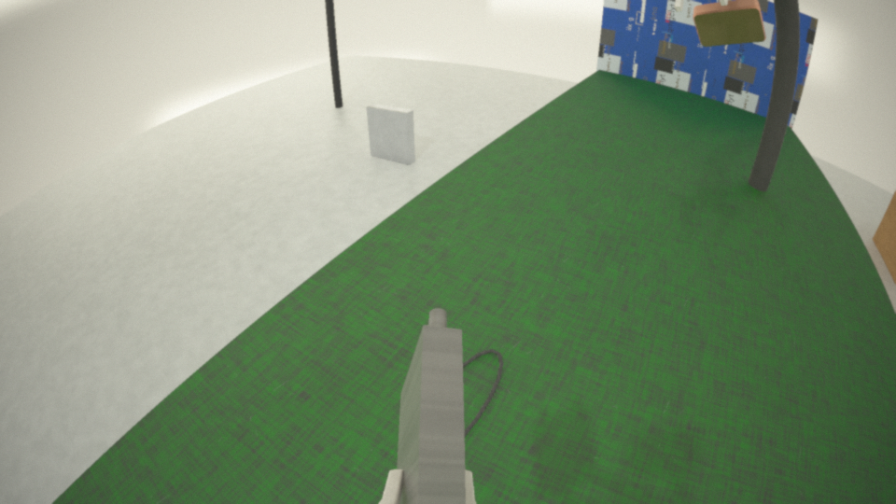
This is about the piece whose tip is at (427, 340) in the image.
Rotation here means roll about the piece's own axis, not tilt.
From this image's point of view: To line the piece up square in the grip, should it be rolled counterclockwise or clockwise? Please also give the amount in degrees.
12.9 degrees counterclockwise
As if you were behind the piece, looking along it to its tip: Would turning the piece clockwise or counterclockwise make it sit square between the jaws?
counterclockwise
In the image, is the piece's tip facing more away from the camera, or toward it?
away
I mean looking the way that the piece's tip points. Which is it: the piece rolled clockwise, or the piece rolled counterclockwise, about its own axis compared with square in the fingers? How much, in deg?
12.9 degrees clockwise
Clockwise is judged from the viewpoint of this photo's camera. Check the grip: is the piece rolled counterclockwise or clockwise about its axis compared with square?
clockwise
